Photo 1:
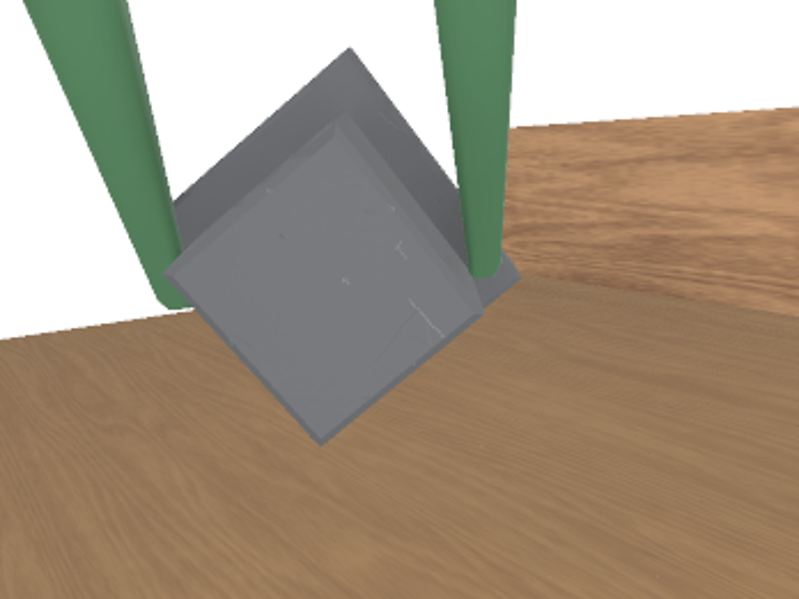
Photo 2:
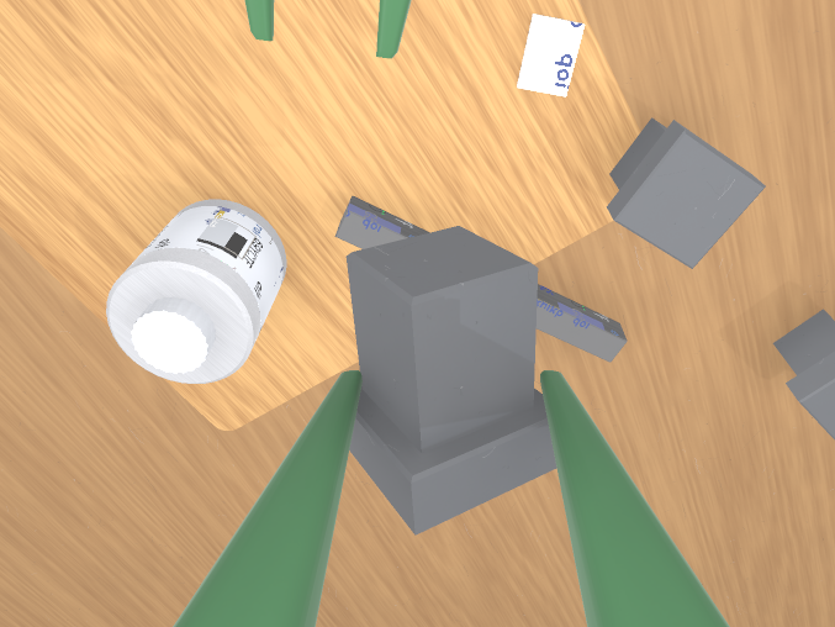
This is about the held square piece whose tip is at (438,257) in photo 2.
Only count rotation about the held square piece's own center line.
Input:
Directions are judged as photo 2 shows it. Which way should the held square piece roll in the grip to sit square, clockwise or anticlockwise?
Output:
Clockwise
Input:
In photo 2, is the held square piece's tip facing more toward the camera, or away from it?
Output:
Toward
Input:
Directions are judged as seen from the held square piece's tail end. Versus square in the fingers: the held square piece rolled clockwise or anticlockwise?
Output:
Clockwise
